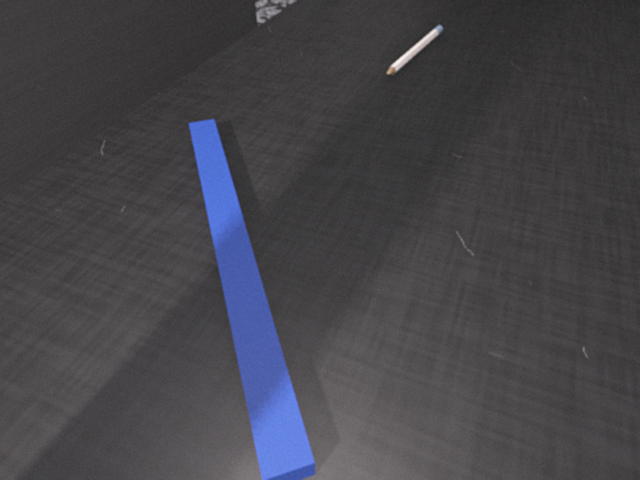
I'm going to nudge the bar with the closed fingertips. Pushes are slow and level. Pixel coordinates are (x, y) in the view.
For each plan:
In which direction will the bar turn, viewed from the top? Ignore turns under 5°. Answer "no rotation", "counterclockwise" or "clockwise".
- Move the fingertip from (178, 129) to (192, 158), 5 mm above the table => no rotation
